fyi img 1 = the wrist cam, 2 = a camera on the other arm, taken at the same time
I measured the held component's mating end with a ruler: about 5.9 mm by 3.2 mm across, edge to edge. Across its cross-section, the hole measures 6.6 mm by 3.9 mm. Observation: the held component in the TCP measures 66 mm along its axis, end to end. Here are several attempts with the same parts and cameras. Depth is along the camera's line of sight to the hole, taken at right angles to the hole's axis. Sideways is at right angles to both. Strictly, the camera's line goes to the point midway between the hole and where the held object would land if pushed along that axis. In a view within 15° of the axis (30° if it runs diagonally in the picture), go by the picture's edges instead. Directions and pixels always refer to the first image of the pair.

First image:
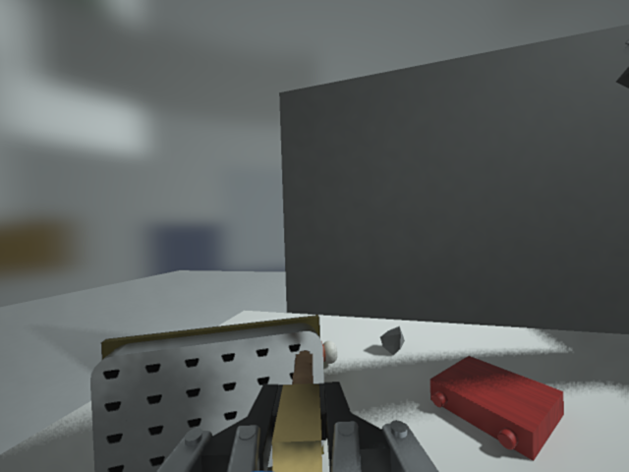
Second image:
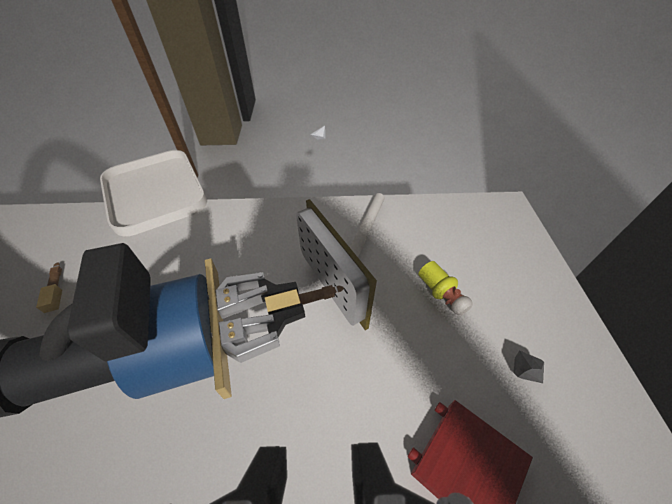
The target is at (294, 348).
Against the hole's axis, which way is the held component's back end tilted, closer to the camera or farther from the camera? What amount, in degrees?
Closer, 5.0°

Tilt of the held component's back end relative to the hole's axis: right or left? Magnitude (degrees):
Left, 12.2°

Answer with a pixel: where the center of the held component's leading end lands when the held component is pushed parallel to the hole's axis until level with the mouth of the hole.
(302, 346)

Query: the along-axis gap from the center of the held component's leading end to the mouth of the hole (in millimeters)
5.6 mm

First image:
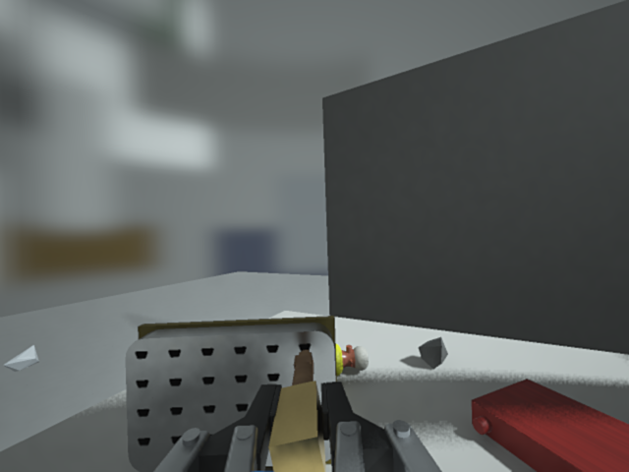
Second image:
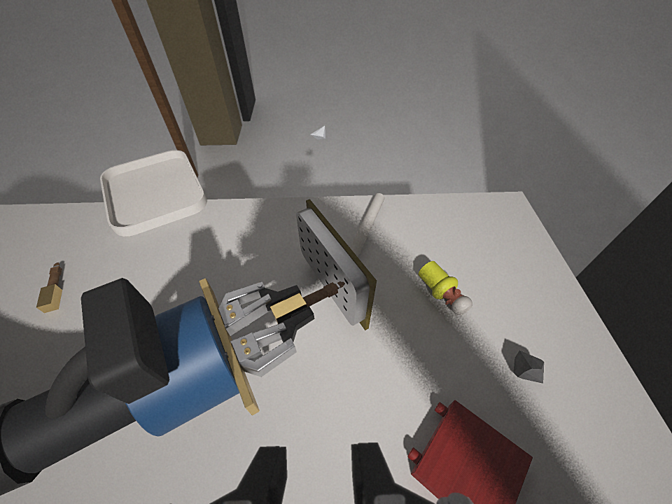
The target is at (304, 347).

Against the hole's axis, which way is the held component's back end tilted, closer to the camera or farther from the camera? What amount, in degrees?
Farther, 0.7°

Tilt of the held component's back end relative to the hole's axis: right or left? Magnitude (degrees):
Left, 1.2°

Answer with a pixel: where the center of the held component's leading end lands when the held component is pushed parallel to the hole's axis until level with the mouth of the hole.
(304, 350)

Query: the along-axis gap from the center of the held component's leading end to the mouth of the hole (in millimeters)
1.7 mm

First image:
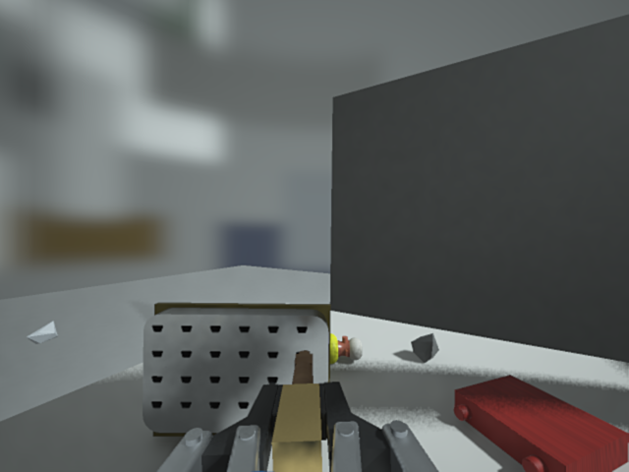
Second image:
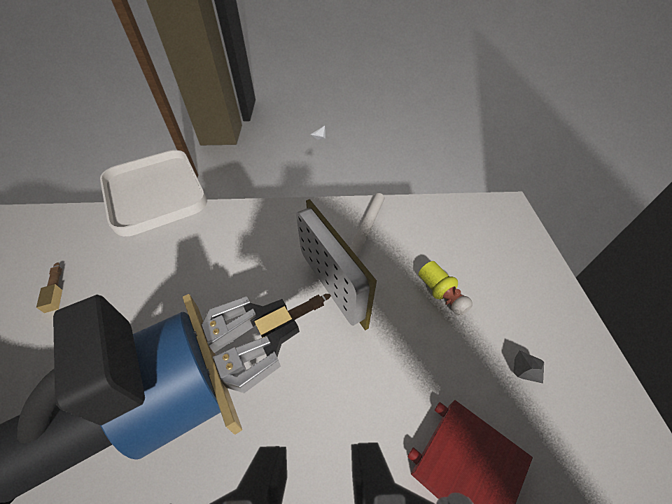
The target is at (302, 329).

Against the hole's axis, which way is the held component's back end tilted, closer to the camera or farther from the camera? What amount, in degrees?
0.0°

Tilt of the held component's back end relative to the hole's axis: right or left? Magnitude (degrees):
0.0°

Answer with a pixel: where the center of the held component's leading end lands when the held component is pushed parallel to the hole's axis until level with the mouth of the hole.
(305, 338)

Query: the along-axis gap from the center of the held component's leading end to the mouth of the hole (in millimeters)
17.3 mm
